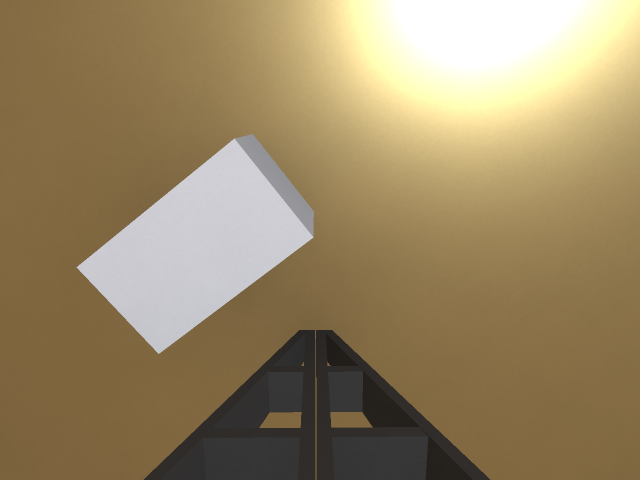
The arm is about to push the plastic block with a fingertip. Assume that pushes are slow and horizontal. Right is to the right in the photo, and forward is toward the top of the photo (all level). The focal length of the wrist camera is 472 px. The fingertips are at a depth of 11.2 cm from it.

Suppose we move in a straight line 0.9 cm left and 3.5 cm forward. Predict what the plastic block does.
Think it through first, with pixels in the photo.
The push goes from [315, 342] to [273, 196].
In the photo, it goes mostly up.
The center of mass is at [209, 236]. Projected to the push's height, it's at [217, 227].
The push's line passes right of the center of mass.
Pushing up, right of the center of mass, turns it counterclockwise.
Answer: It slides, and turns counterclockwise by about 40° (seen from above).
